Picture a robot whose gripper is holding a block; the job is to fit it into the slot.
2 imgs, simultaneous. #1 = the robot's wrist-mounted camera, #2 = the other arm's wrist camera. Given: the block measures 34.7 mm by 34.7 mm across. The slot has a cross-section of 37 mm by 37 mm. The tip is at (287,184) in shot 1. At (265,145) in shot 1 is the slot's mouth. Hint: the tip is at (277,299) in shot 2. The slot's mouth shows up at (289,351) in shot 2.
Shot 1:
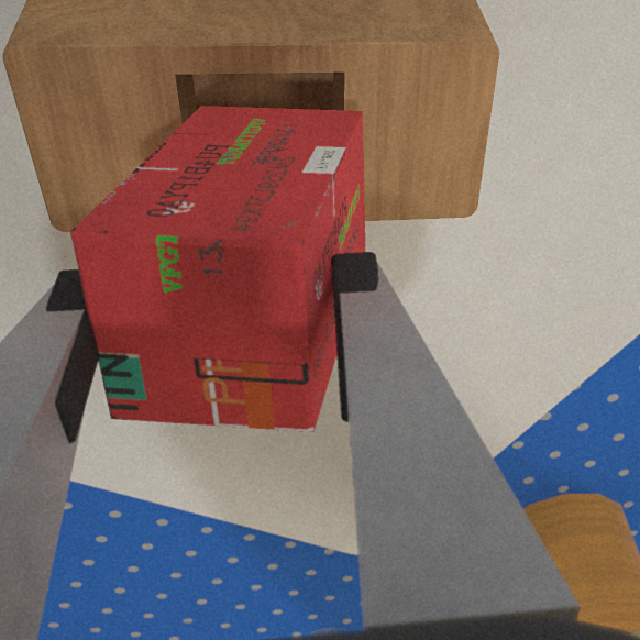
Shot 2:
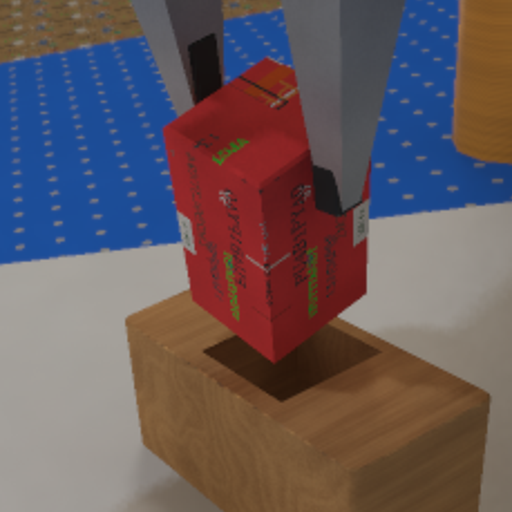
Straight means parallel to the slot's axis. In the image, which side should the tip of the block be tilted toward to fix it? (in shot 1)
Left
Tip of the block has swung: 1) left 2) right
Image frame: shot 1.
2
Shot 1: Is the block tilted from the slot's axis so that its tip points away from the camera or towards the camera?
Away
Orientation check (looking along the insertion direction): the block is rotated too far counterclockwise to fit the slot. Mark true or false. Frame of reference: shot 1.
True
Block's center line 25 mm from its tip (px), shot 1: (260,231)
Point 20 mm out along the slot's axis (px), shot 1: (267,195)
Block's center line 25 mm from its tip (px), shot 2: (272,237)
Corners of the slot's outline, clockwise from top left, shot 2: (201,351), (295,306), (382,351), (281,402)
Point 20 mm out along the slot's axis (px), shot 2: (287,292)
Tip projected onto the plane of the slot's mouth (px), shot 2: (278,345)
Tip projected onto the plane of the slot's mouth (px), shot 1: (285,145)
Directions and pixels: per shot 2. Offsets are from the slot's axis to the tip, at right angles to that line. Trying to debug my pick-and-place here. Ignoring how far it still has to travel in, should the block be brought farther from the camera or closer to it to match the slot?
Closer
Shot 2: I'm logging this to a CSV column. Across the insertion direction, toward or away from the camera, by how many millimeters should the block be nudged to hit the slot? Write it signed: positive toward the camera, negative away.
3.6
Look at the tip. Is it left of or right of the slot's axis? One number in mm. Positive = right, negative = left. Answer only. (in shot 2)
-2.9
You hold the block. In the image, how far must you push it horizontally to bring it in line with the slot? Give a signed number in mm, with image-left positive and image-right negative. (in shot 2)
-2.9 mm
